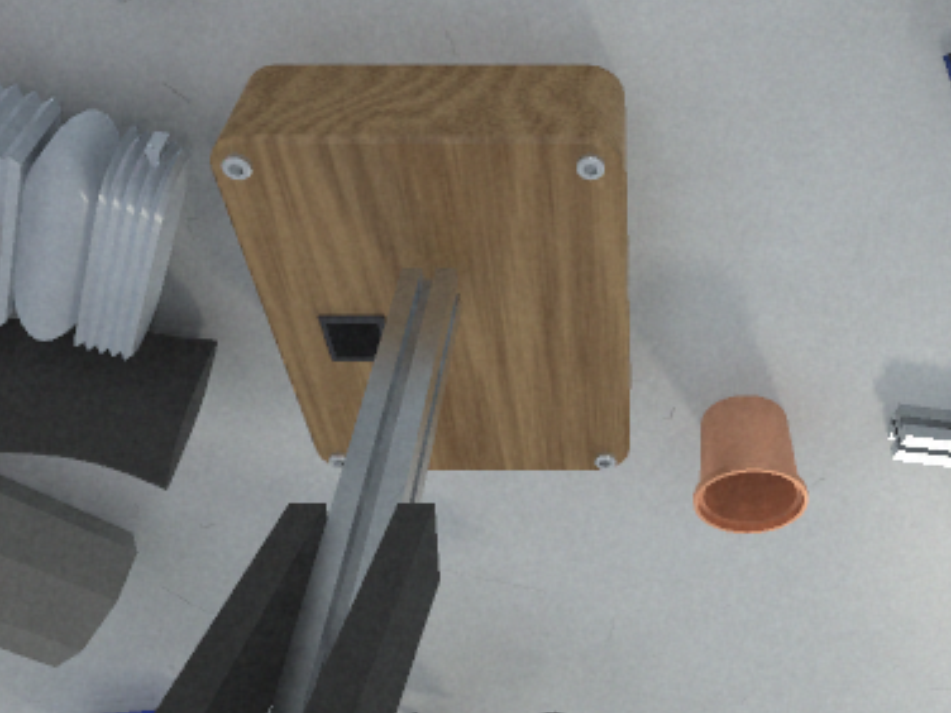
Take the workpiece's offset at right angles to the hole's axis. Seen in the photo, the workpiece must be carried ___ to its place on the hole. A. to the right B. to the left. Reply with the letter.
B
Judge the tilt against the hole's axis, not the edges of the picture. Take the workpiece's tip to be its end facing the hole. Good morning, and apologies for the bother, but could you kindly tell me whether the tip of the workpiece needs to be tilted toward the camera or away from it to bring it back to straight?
Toward
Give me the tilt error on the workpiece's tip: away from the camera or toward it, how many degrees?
Away from the camera, 4°
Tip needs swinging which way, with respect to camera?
Toward the camera.
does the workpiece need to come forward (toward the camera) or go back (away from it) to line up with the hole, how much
back, 23 mm
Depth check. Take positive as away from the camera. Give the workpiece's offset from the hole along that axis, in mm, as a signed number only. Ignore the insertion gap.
-23
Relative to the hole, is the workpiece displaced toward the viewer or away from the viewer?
Toward the viewer
